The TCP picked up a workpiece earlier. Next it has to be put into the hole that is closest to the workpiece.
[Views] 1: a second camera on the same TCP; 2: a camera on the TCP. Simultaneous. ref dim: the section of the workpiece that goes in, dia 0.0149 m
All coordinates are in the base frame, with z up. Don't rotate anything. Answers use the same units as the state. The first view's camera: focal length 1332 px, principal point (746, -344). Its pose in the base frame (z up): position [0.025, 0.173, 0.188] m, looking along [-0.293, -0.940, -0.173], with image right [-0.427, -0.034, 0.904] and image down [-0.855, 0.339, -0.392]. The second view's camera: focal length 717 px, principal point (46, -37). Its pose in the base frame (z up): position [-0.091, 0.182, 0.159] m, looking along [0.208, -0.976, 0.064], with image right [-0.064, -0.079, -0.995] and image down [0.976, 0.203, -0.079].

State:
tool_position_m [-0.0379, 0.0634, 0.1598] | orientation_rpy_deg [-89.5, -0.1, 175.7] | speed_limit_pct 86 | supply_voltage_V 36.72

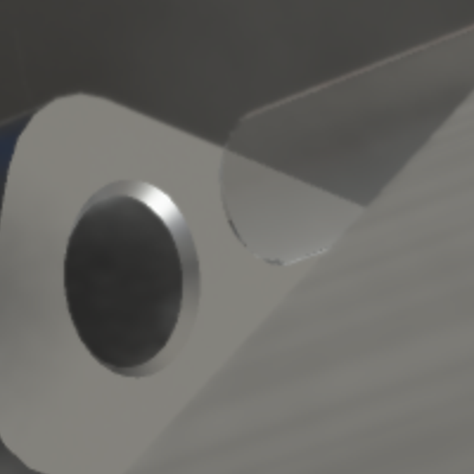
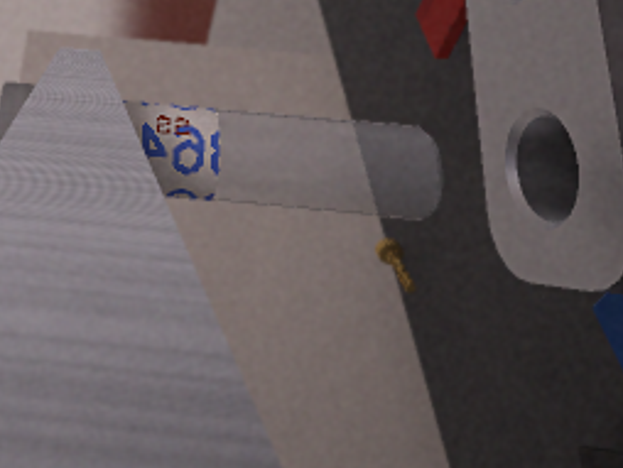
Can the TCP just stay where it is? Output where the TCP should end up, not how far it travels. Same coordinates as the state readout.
[-0.0379, 0.0634, 0.1598]

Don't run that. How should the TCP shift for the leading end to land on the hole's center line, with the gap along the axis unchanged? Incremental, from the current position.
[-0.0033, 0.0010, 0.0000]
